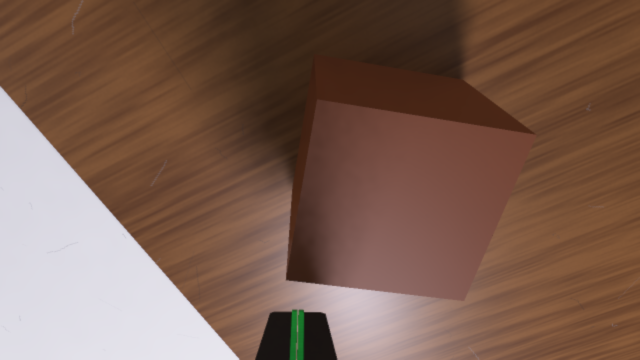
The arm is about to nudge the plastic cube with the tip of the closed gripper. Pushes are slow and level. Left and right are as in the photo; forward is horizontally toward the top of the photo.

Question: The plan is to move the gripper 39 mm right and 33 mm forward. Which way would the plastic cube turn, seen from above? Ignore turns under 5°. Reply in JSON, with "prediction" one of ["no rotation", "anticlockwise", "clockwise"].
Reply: {"prediction": "anticlockwise"}

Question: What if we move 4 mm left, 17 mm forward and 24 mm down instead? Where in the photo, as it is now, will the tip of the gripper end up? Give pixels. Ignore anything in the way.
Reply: [286, 226]

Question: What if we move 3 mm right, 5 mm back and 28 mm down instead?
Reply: [308, 272]

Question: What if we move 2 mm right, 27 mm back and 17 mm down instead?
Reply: [306, 341]
